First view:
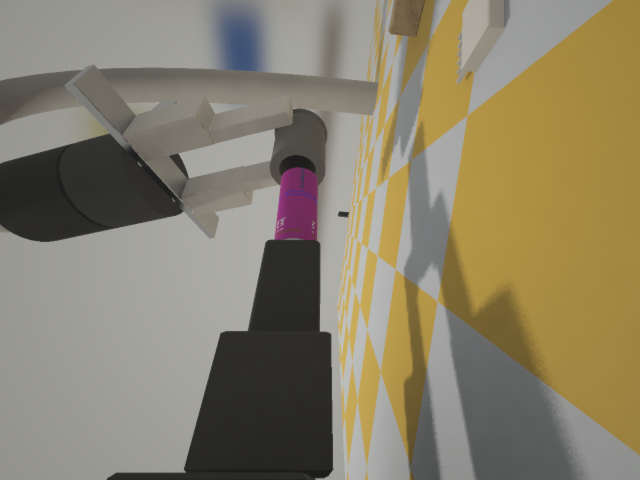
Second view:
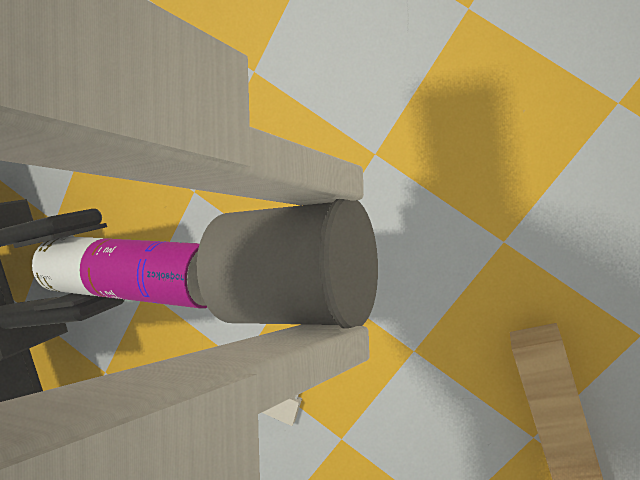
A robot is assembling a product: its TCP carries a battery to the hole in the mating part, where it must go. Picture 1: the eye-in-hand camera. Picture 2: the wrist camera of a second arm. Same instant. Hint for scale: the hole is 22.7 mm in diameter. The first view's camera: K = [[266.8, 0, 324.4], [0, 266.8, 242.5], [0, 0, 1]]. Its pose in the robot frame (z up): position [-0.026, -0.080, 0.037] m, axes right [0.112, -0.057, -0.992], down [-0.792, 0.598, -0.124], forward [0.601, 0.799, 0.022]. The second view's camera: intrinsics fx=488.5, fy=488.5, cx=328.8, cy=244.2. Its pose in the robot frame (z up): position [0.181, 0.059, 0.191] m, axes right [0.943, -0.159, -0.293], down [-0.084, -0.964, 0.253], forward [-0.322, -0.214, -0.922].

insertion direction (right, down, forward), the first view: [0.00, -0.80, 0.60]
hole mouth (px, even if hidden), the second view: (233, 267)
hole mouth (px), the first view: (297, 171)
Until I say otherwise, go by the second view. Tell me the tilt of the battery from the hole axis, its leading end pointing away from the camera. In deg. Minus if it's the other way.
1
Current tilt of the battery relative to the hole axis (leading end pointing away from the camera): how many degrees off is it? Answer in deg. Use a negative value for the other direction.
1
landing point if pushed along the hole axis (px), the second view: (239, 275)
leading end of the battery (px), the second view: (206, 276)
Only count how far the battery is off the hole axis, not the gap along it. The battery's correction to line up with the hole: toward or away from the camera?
Toward
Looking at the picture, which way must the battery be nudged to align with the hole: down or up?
Up
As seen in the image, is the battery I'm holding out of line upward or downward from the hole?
downward
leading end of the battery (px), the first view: (299, 180)
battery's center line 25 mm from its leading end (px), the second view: (147, 271)
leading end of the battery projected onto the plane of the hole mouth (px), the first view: (300, 167)
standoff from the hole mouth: 13 mm
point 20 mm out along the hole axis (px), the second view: (182, 269)
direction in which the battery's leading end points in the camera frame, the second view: [0.91, 0.04, -0.41]
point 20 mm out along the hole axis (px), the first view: (295, 193)
